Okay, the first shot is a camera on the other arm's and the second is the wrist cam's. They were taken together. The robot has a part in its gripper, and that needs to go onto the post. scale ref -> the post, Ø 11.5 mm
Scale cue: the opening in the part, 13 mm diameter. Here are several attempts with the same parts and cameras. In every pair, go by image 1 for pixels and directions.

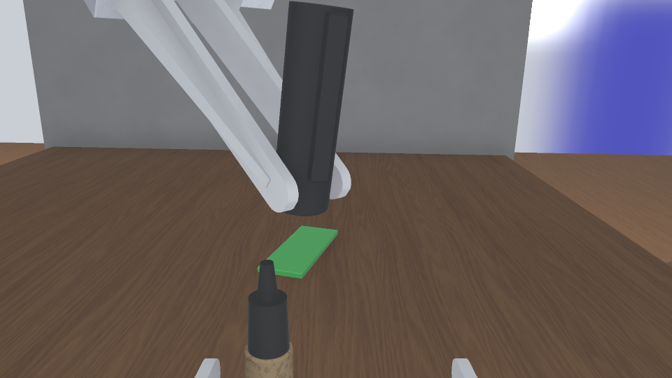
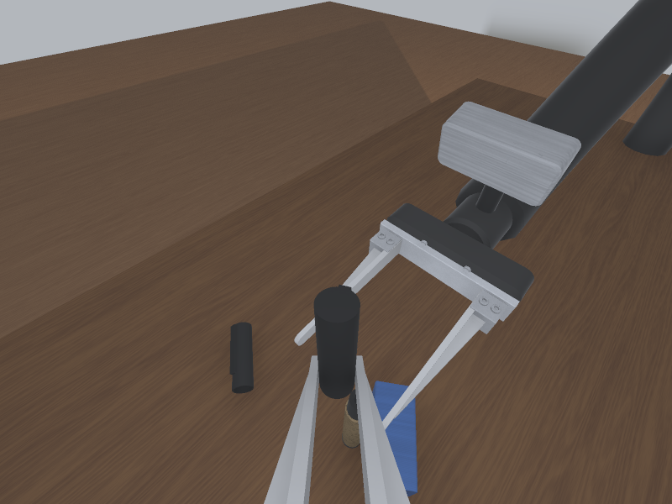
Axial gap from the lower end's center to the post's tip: 13.5 mm

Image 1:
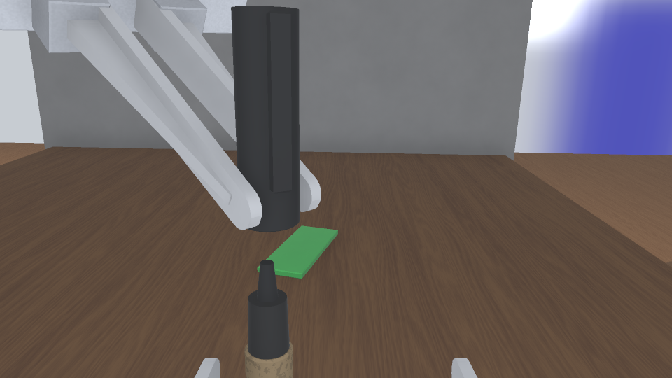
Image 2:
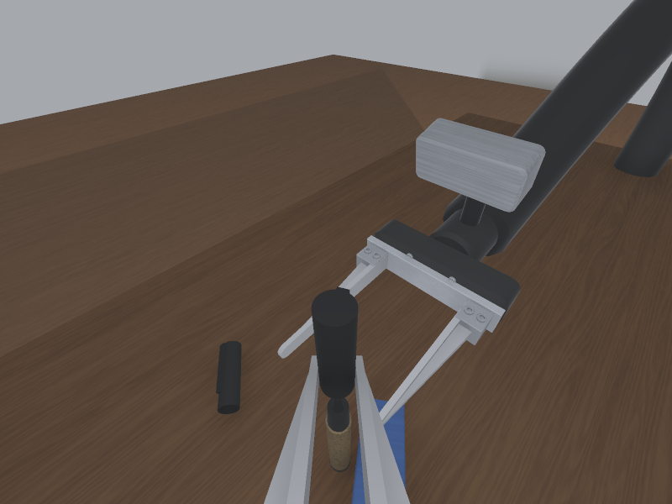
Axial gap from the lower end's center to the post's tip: 11.7 mm

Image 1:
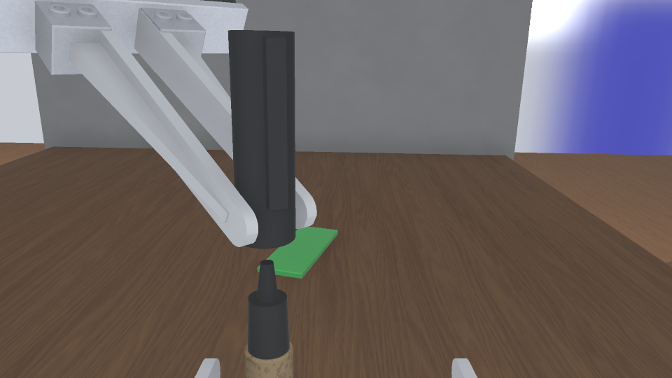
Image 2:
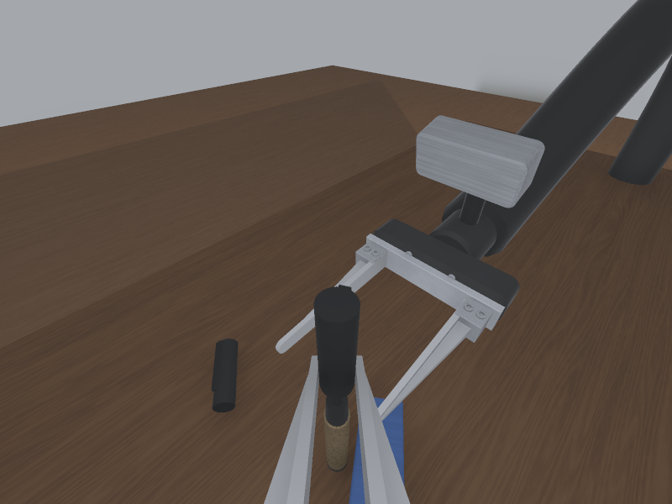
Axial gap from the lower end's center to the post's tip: 6.9 mm

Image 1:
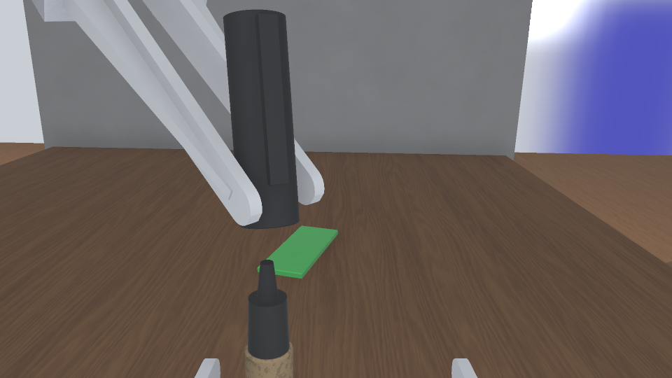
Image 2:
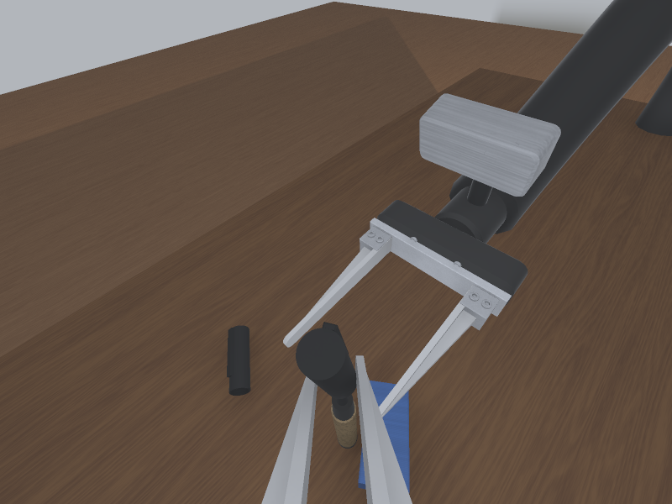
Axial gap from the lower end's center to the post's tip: 11.2 mm

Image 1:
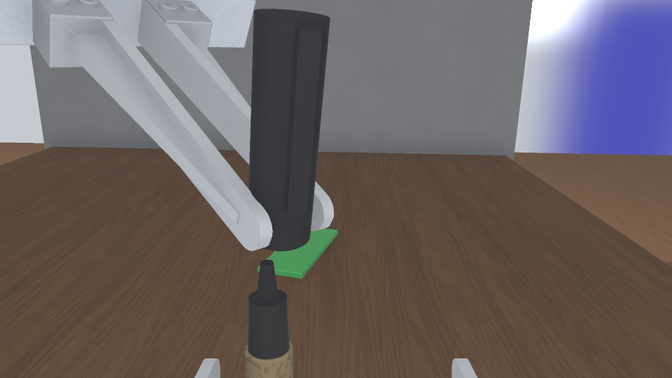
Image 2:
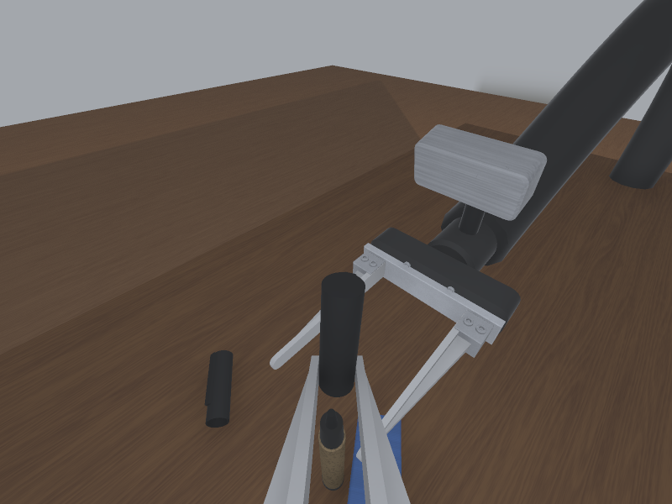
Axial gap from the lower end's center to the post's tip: 10.7 mm

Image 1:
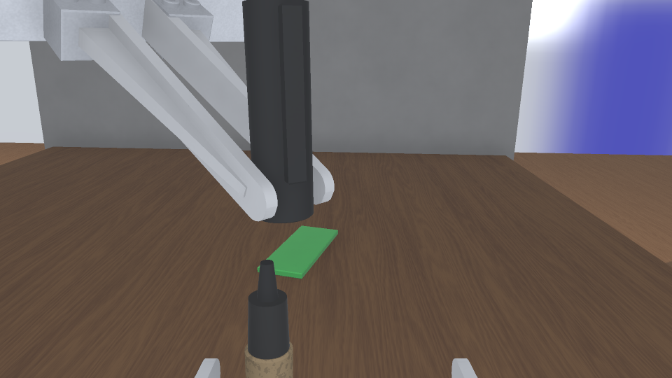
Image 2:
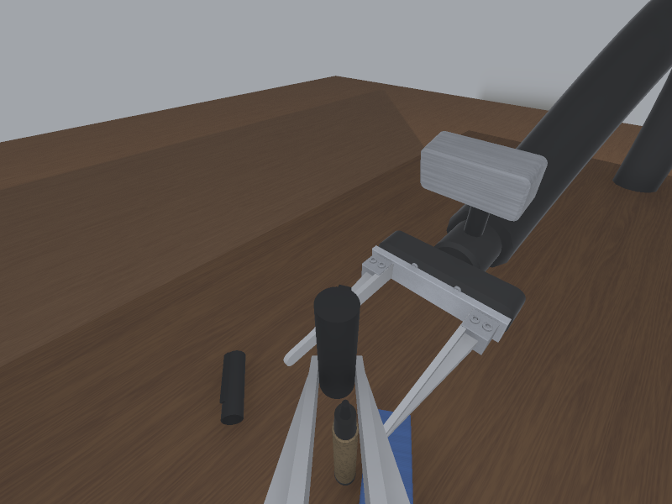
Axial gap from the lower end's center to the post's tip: 13.4 mm
